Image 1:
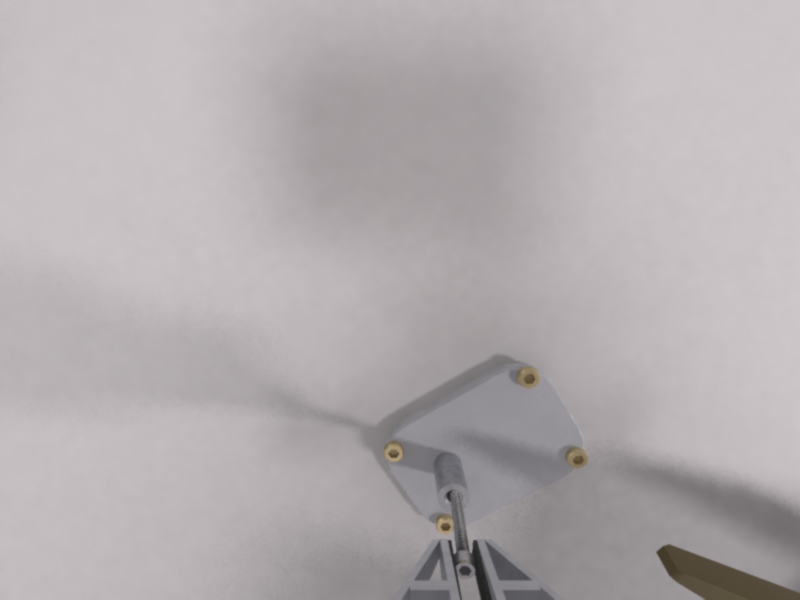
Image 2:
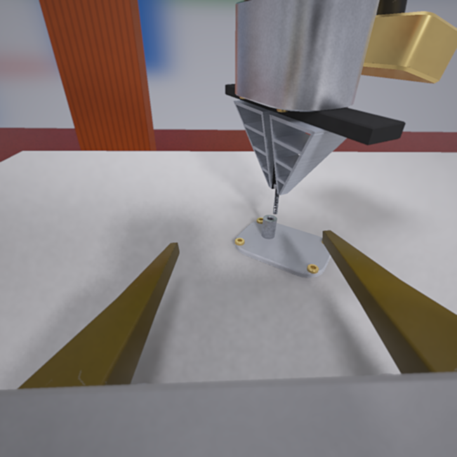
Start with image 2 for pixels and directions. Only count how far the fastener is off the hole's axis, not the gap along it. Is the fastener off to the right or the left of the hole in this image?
The right

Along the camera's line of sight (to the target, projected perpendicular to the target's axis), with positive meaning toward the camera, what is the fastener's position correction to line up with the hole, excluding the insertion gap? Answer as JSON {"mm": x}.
{"mm": 2}

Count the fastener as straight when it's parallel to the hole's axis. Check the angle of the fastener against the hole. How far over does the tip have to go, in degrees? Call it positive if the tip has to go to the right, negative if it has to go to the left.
-2°

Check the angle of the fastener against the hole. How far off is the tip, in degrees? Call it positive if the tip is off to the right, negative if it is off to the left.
+2°

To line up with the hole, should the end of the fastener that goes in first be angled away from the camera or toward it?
away
